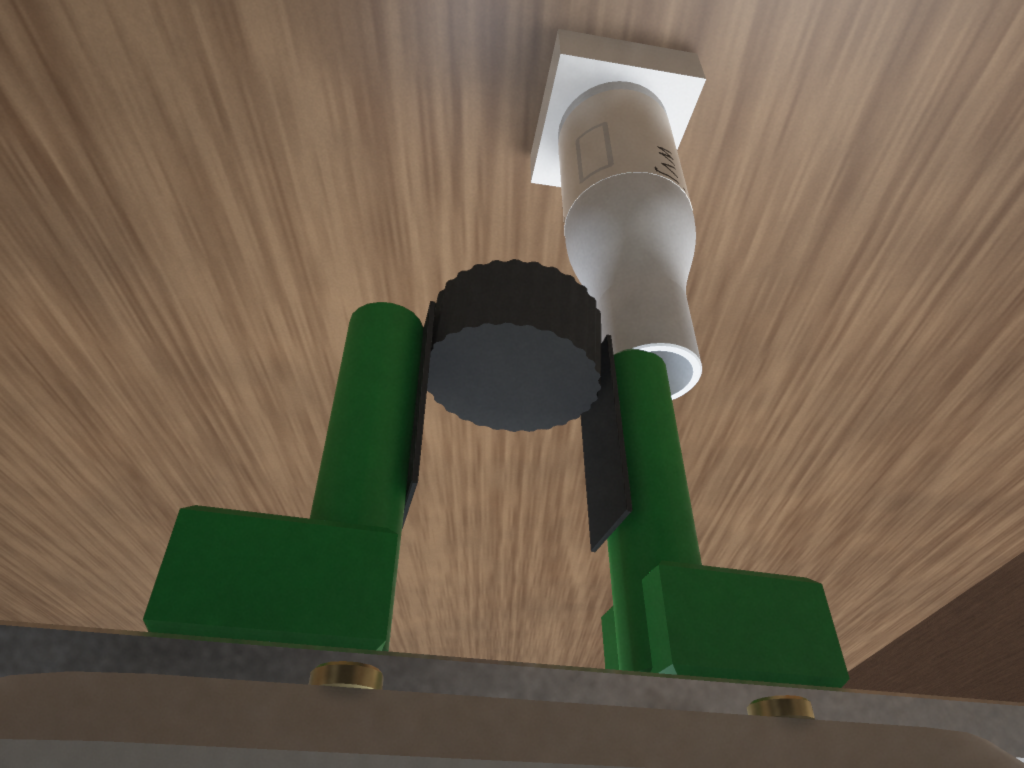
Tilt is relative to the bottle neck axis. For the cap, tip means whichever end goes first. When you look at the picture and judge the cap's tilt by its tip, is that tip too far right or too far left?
The tip is too far right.
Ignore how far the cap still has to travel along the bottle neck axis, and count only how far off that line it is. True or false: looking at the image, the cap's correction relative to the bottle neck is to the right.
True
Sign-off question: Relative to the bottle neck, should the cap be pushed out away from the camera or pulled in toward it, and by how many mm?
Out away from the camera, 32.4 mm
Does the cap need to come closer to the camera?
No.
